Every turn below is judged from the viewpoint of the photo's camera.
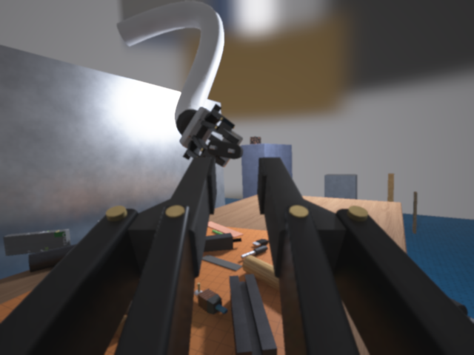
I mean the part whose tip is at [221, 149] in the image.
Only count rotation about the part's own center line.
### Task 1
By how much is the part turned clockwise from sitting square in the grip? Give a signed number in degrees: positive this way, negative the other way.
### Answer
-22
